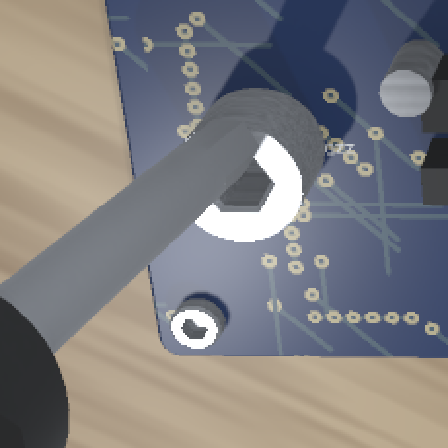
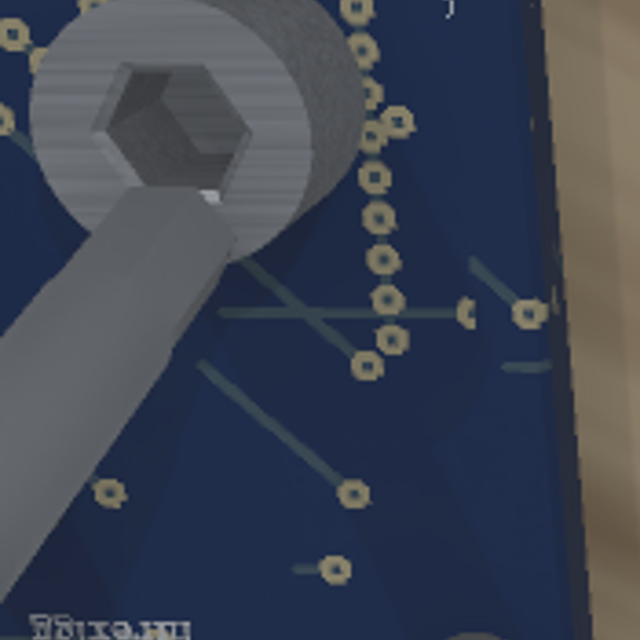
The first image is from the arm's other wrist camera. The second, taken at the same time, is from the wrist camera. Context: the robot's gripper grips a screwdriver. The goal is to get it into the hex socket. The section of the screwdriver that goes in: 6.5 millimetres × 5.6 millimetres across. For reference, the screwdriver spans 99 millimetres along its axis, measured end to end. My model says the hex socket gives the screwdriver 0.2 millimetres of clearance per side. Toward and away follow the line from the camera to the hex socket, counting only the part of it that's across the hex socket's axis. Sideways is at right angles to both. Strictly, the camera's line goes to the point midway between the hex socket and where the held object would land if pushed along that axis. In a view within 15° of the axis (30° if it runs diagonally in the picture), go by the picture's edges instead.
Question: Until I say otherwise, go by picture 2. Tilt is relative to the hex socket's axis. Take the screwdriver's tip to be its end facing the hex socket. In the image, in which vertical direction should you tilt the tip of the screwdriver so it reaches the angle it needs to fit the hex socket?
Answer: Down

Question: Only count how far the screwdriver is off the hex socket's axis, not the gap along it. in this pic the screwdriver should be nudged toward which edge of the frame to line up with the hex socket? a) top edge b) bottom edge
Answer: a
